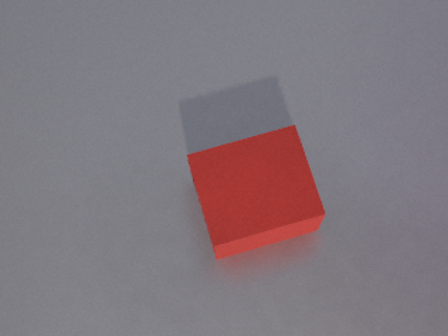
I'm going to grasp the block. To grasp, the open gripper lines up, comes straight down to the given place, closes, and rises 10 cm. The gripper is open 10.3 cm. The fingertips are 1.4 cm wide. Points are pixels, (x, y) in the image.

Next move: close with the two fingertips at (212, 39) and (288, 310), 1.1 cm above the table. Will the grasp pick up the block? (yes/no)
yes
